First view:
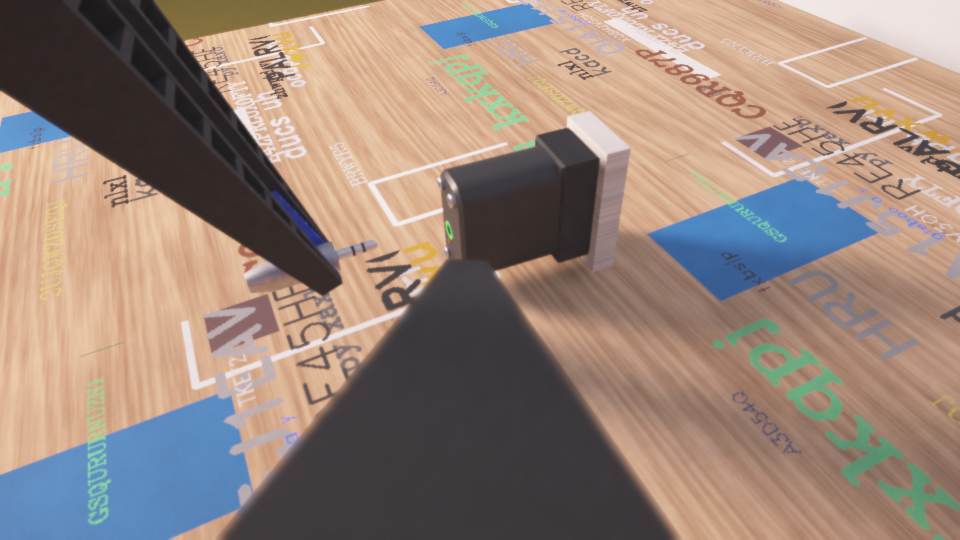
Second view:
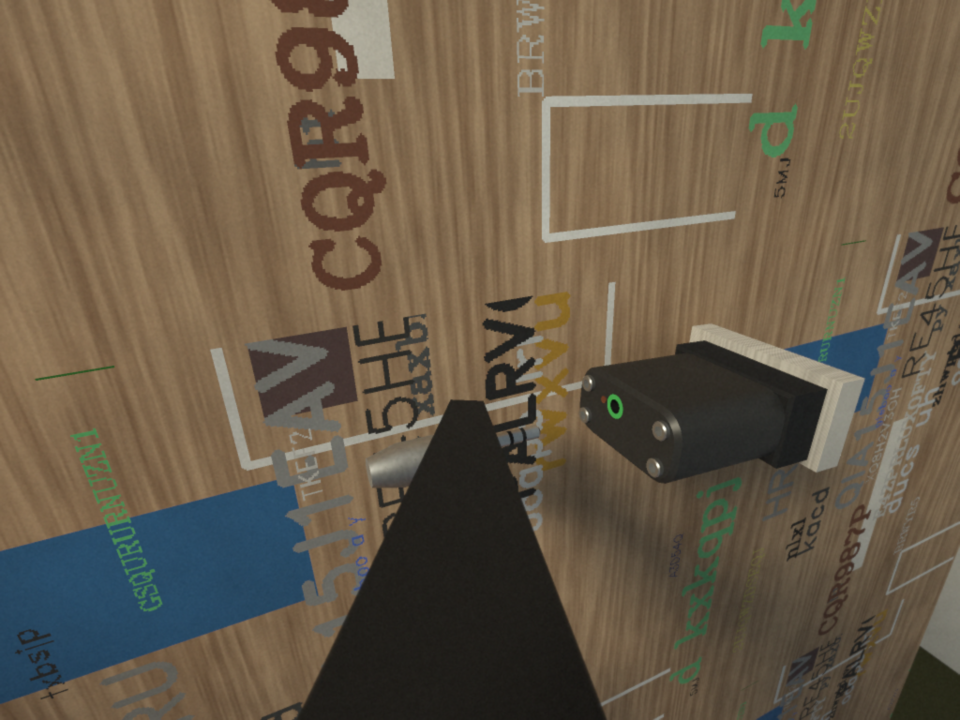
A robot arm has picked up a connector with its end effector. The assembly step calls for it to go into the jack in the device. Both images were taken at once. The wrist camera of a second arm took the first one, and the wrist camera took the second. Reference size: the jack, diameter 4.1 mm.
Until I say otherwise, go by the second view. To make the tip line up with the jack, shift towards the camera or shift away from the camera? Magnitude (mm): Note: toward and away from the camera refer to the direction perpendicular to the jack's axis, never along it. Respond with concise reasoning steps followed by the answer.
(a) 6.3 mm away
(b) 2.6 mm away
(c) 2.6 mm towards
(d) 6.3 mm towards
The second view: tip at (538, 430), jack at (614, 406)
The first view: tip at (376, 243), jack at (449, 230)
Let g be the gap along the axis, d the offset away from the second view's camera, and s the offset downward in the second view
s ≈ 2.4 mm
In the second view it looks 19.8 mm out along the axis: 0.81 g + 0.58 d - 0.01 s = 19.8
In the first view it looks -2.2 mm across the axis (down is positive): 0.99 d + 0.15 s = -2.2
Solving: g = 26.3 mm, d = -2.6 mm
=> b
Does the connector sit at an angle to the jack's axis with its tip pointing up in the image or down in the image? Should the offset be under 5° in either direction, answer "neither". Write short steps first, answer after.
Tip at (538, 430)
30 mm back along its center line: (424, 459)
If it were straight, that would be at (424, 453)
The difference has a component of 5.6 px down in the image
At about 4.38 px/mm, that's 5.6 / 4.38 = 1.3 mm
Its back end leans asin(1.3 / 30) = 2° that way, so its tip points up in the image
=> neither
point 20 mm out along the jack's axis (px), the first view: (394, 245)
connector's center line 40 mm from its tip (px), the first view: (256, 280)
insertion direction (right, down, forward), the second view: [0.92, -0.12, 0.38]
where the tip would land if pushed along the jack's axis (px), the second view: (622, 414)
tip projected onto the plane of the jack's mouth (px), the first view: (449, 223)
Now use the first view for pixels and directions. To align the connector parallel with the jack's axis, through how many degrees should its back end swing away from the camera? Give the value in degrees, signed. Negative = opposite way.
2
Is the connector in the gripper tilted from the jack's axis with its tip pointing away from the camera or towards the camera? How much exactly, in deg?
away, 2°
